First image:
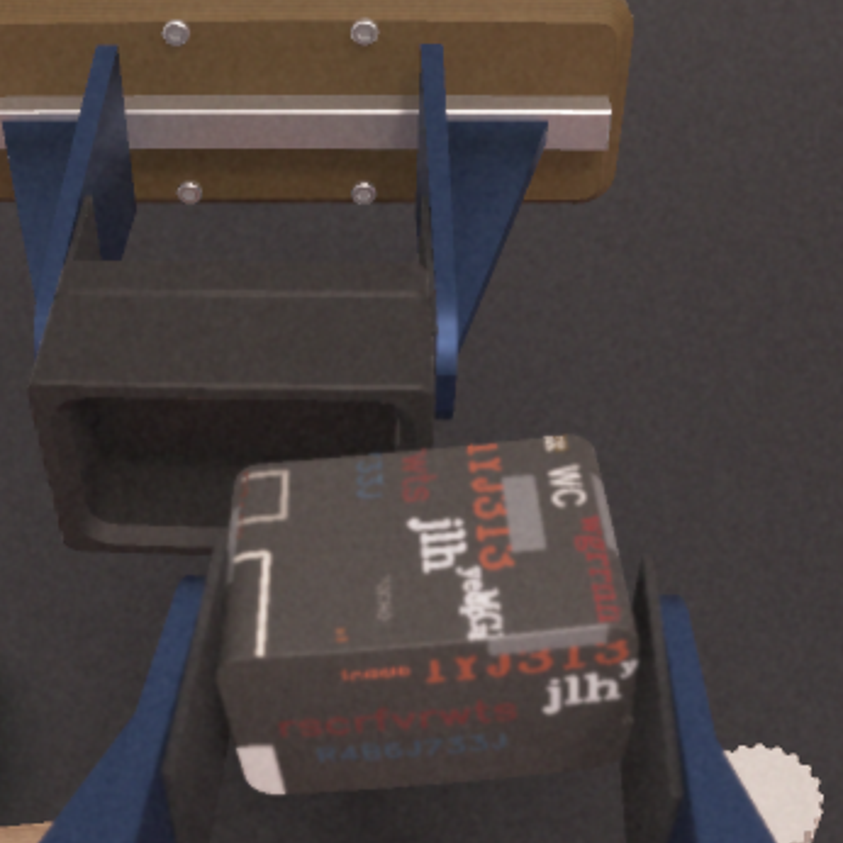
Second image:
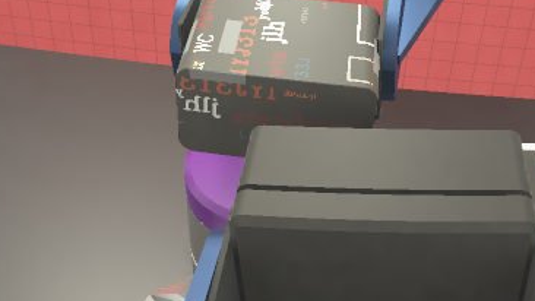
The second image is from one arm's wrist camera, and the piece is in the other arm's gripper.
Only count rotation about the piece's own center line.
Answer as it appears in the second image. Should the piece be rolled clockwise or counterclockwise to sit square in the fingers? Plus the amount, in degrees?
counterclockwise, 6°
